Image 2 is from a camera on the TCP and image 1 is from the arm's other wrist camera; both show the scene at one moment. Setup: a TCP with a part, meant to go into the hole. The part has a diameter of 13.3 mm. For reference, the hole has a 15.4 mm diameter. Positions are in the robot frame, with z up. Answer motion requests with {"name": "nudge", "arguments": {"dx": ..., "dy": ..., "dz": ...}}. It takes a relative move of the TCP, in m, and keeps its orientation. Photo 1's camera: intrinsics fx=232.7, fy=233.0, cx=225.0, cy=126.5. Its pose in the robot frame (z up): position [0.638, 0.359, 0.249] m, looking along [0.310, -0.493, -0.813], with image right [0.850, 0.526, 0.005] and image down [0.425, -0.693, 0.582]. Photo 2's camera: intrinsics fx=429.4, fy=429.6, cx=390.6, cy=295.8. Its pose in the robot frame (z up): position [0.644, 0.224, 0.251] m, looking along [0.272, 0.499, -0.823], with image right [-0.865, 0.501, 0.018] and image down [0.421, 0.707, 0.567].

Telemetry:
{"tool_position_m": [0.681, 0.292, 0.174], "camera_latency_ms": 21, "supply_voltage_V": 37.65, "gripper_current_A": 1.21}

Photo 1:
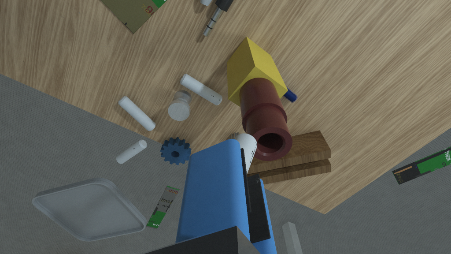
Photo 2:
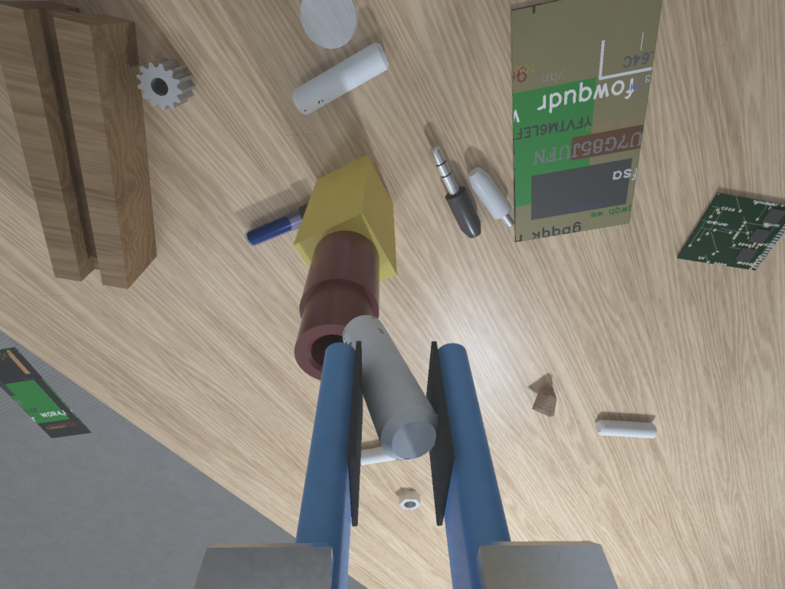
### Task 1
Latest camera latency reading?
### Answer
21 ms

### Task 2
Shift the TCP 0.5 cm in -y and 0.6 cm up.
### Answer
{"name": "nudge", "arguments": {"dx": 0.000, "dy": -0.005, "dz": 0.006}}
